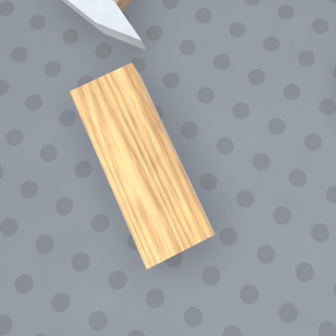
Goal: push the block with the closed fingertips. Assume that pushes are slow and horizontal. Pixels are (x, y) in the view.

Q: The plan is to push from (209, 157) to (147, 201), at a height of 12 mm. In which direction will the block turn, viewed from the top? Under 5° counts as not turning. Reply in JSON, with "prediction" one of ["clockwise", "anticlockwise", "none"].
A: {"prediction": "clockwise"}

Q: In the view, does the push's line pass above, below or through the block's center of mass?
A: Below it

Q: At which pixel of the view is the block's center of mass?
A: (143, 163)

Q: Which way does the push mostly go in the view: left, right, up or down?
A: left
